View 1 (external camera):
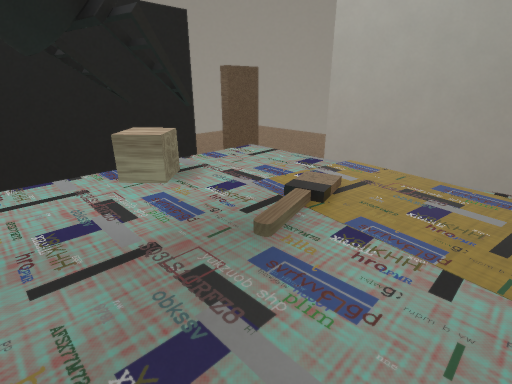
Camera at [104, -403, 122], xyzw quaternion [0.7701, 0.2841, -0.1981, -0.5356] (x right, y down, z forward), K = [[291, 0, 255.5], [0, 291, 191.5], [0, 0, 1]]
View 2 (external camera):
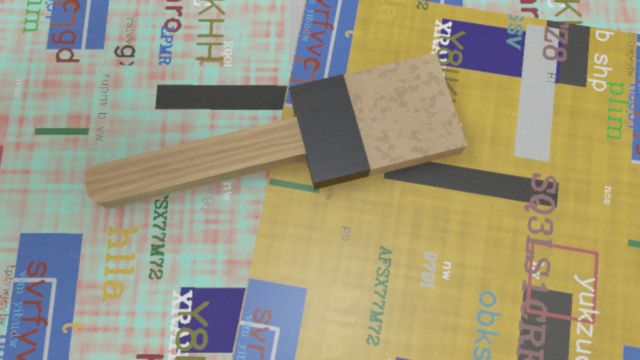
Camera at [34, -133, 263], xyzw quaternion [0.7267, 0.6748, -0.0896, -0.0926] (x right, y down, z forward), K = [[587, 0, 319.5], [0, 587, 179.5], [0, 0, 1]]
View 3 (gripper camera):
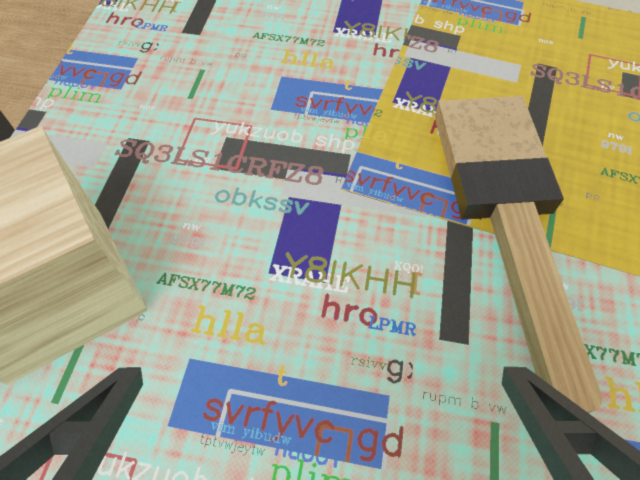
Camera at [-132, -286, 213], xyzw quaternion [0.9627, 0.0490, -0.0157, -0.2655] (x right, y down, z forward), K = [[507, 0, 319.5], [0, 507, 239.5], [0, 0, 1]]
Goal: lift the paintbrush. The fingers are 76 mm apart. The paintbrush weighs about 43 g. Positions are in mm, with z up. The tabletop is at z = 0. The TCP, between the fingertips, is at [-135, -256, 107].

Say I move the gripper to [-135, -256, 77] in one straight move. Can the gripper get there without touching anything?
Yes

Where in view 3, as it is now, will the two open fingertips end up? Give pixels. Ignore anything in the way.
[177, 408] and [467, 407]

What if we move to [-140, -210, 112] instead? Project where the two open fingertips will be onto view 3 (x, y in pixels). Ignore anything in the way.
[168, 184] and [473, 183]

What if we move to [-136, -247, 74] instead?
[187, 376] and [462, 376]

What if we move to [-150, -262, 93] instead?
[89, 412] and [419, 412]

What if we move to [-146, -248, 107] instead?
[103, 337] and [449, 336]

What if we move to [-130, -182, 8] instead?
[267, 277] and [435, 276]

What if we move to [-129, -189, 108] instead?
[230, 135] and [506, 134]
